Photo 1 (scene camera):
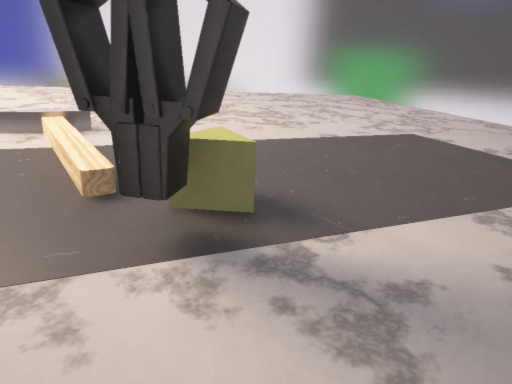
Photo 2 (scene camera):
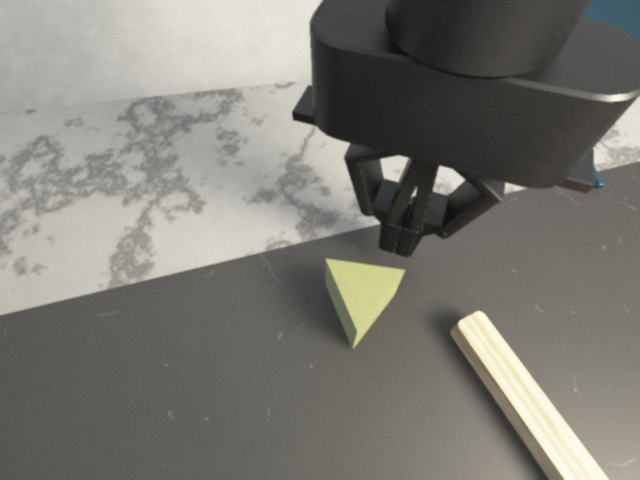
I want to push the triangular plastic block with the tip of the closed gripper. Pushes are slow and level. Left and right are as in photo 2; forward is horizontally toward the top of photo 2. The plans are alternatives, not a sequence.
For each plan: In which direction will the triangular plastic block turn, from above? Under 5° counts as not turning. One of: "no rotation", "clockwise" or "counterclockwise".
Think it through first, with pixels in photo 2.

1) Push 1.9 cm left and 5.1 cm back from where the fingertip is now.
Center of mass: (359, 297)
Path: (398, 238) to (376, 311)
Looking along the push, its line passes 1.2 cm left of the center of mass.
Pushing on the left turns it clockwise.
Answer: clockwise

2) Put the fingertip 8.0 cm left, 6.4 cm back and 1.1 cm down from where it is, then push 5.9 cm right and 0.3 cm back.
Center of mass: (359, 297)
Path: (276, 338) to (373, 342)
Looking along the push, its line passes 2.5 cm right of the center of mass.
Pushing on the right turns it counterclockwise.
Answer: counterclockwise

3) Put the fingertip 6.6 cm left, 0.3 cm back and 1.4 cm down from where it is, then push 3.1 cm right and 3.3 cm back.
Center of mass: (359, 297)
Path: (301, 251) to (347, 295)
The line of the push goes through the center of mass.
The fingertip meets that side 39° from head-on, so it slides along it, and the force ends up right of the center of mass.
That turns it counterclockwise.
Answer: counterclockwise

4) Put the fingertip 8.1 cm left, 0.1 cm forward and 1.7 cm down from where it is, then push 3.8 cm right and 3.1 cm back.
Center of mass: (359, 297)
Path: (282, 249) to (335, 289)
The line of the push goes through the center of mass.
That leaves almost no lever to turn it.
Answer: no rotation

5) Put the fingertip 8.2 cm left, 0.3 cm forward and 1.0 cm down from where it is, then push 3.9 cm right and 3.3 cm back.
Center of mass: (359, 297)
Path: (279, 242) to (336, 284)
The line of the push goes through the center of mass.
That leaves almost no lever to turn it.
Answer: no rotation
